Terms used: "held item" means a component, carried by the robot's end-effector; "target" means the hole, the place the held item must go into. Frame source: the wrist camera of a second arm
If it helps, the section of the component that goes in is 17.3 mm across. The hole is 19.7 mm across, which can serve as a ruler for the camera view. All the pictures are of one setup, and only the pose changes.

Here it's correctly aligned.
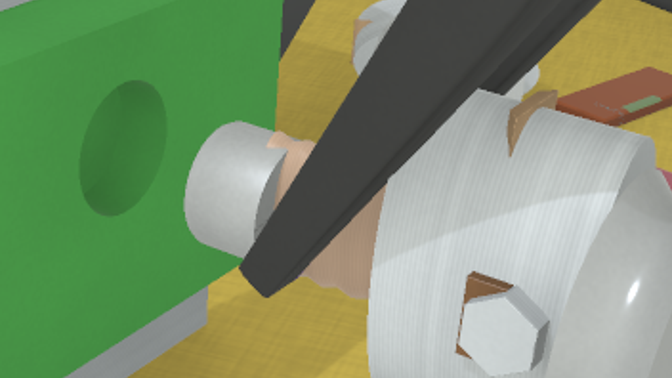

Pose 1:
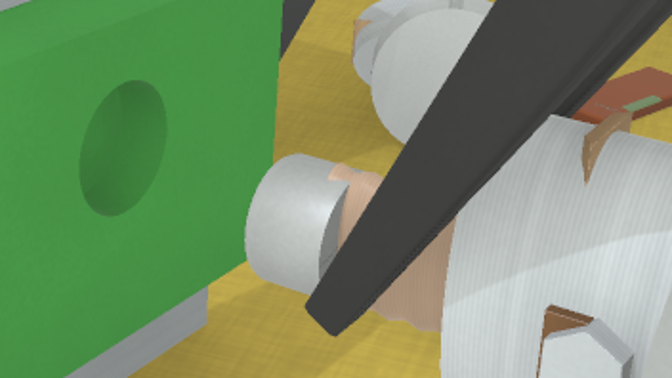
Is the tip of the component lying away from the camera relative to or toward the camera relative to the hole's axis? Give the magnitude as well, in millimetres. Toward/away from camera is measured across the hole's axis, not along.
toward, 1.1 mm
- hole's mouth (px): (124, 149)
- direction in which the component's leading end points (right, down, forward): [-0.84, -0.31, 0.45]

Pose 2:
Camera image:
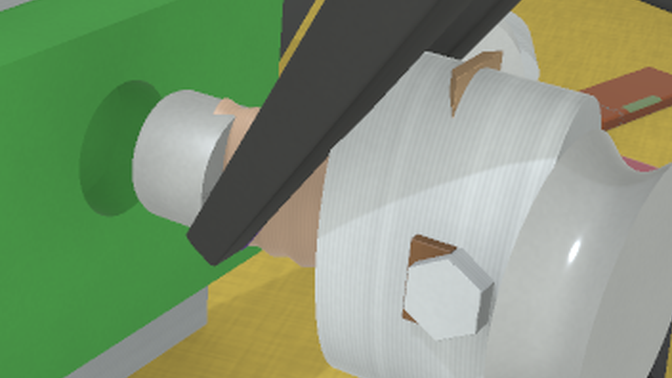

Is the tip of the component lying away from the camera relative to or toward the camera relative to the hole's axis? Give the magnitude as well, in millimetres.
toward, 4.6 mm
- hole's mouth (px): (124, 149)
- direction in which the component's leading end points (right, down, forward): [-0.84, -0.34, 0.43]

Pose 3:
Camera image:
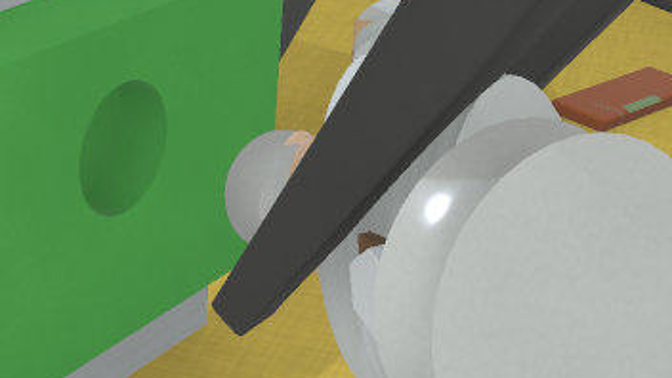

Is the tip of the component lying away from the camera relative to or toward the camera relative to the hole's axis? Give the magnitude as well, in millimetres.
away, 10.8 mm
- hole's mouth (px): (124, 149)
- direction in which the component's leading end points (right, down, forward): [-0.47, -0.30, 0.83]

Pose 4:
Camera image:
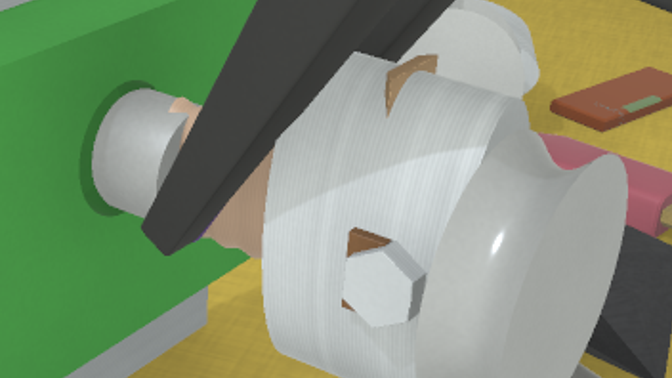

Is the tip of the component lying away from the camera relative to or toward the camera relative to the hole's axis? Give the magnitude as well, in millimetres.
away, 0.7 mm
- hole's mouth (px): (124, 149)
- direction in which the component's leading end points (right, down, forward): [-0.84, -0.35, 0.43]

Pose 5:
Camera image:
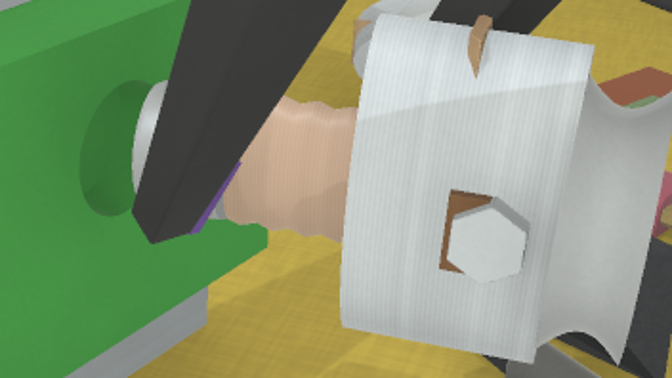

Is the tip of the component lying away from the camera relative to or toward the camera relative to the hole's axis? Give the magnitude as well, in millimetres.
toward, 2.6 mm
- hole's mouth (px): (124, 149)
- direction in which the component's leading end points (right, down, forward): [-0.96, -0.20, 0.18]

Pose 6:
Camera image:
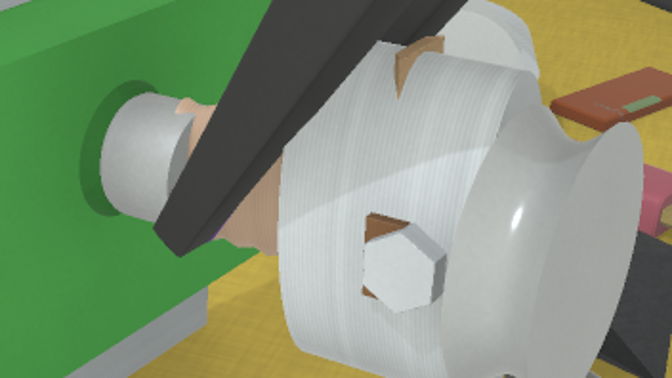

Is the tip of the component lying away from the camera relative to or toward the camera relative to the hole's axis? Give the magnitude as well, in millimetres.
0.0 mm
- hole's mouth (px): (124, 149)
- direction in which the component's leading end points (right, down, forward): [-0.85, -0.28, 0.44]

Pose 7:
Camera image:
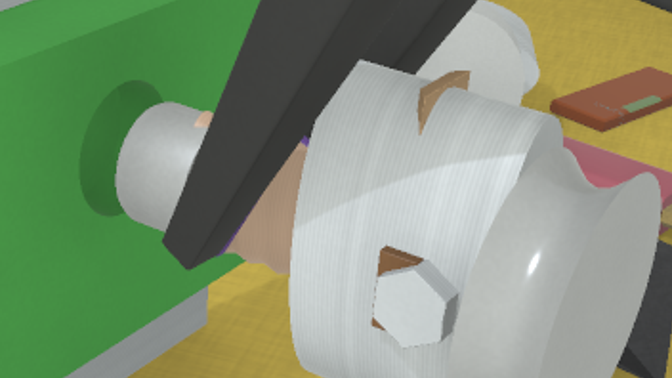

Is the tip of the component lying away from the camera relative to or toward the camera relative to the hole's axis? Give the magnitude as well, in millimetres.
away, 0.2 mm
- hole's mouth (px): (124, 149)
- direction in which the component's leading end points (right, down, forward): [-0.84, -0.35, 0.42]
